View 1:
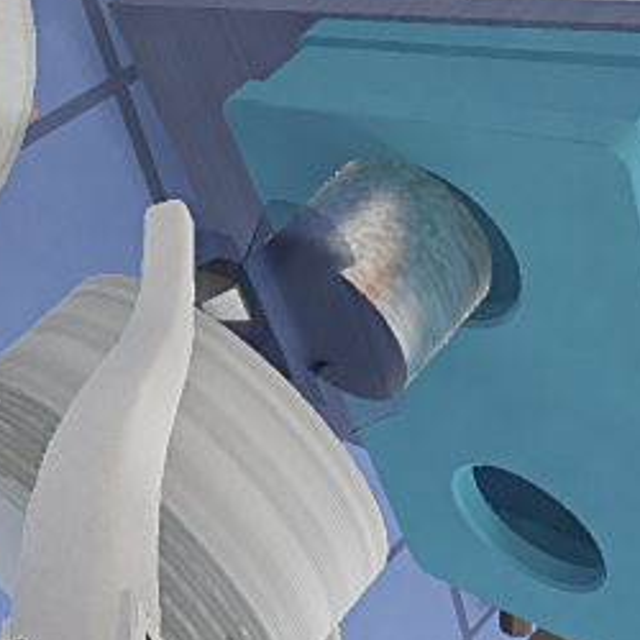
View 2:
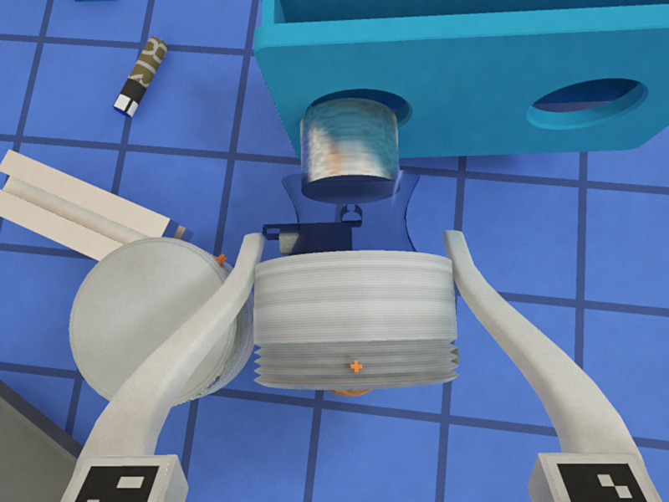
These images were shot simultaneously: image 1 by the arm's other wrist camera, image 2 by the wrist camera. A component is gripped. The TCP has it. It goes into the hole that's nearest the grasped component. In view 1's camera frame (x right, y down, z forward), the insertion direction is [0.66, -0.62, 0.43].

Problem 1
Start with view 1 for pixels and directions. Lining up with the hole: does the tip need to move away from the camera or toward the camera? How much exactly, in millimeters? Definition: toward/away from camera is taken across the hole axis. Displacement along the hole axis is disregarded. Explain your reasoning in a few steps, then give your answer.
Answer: View 1: tip at (413, 231), hole at (431, 248)
View 2: tip at (348, 120), hole at (358, 115)
Let g be the gap along the axis, d the offset away from view 1's camera, and s the offset to the right in view 1
s ≈ -3.9 mm
In view 1 it looks -0.1 mm out along the axis: 0.83 g + 0.56 d + 0.01 s = -0.1
In view 2 it looks -3.2 mm across the axis (right is positive): 0.7 d + 0.72 s = -3.2
Solving: g = 0.3 mm, d = -0.6 mm
=> away, 0.6 mm
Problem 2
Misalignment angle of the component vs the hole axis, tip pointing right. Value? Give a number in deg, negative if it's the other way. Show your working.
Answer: Tip at (413, 231)
50 mm back along its center line: (206, 447)
If it were straight, that would be at (204, 444)
The difference has a component of 3.4 px right
At about 7.16 px/mm, that's 3.4 / 7.16 = 0.5 mm
Its back end leans asin(0.5 / 50) = 1° that way, so its tip points left
=> -1
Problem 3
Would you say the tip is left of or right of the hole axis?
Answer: left
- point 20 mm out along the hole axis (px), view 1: (354, 328)
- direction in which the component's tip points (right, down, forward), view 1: [0.66, -0.63, 0.42]
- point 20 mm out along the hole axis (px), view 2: (360, 177)
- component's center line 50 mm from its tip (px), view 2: (353, 277)
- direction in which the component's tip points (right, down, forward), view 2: [-0.03, -0.98, 0.18]
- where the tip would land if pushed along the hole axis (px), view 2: (348, 119)
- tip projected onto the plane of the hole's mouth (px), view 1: (414, 229)
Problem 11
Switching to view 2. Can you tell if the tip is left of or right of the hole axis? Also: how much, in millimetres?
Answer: left, 3.2 mm
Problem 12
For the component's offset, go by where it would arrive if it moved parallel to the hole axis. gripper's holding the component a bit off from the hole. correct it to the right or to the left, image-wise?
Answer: to the right
